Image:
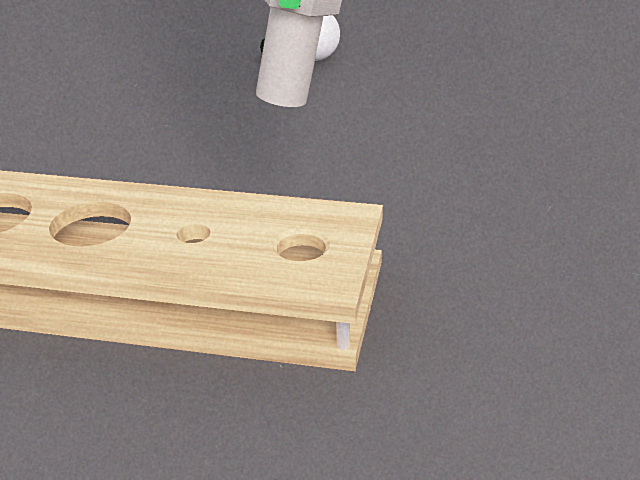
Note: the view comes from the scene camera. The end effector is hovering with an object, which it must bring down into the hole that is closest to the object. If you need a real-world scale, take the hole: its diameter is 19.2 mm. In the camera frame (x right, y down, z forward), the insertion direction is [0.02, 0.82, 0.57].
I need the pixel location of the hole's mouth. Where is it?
(301, 244)
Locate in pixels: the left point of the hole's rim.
(276, 245)
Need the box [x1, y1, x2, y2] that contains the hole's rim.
[276, 230, 325, 258]
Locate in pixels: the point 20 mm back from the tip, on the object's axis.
(291, 42)
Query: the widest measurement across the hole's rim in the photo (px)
49
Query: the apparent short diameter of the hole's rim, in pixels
28
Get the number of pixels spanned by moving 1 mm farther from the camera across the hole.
1.5
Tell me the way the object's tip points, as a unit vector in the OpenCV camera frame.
[-0.20, 0.87, 0.46]
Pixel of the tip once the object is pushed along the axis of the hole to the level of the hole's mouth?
(287, 236)
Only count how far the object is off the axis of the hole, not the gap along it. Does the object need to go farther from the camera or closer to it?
Closer to the camera, by 5.9 mm.
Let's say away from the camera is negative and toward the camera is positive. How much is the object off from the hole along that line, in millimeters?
-5.9 mm
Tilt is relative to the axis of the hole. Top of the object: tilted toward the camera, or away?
Away
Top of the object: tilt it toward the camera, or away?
Toward
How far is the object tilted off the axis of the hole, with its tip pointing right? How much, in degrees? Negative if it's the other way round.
-13
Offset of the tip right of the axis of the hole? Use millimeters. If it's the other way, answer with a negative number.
-5.2
